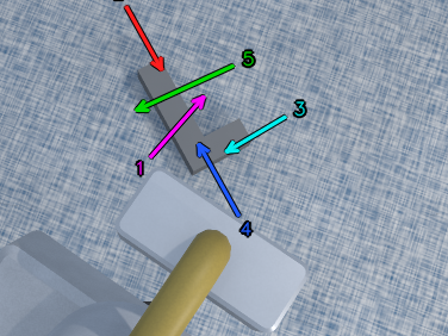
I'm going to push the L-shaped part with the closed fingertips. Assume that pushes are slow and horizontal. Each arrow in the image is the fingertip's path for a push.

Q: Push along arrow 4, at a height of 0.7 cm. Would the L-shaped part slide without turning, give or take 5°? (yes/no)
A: yes
